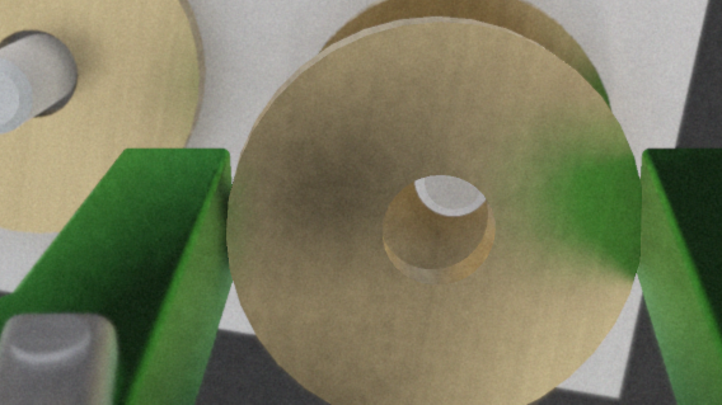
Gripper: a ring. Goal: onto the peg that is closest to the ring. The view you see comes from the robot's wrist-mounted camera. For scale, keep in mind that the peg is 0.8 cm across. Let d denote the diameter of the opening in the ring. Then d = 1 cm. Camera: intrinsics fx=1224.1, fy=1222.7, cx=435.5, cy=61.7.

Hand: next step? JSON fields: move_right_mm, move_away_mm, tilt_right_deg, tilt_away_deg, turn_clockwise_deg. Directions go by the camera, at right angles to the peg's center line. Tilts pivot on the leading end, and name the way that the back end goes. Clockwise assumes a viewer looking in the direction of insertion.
{"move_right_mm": 2.0, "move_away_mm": 0.2, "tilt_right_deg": -6, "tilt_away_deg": 1, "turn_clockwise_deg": 0}
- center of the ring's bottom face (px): (433, 216)
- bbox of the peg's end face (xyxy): [424, 152, 482, 209]
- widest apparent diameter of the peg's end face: 58 px
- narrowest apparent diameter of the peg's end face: 56 px
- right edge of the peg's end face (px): (483, 180)
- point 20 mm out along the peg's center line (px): (457, 243)
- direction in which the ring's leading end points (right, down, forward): [-0.11, -0.15, 0.98]
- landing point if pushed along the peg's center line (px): (434, 179)
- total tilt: 6 deg
